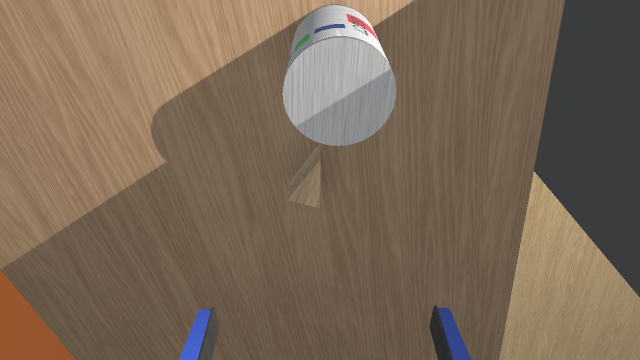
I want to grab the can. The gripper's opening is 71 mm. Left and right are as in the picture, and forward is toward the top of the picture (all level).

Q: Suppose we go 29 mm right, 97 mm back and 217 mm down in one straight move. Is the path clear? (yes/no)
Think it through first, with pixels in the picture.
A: Path of the gripper's tip: [324, 316] to [352, 185]
Height above the table: 272 mm to 54 mm
Nothing is in the way.
Answer: yes
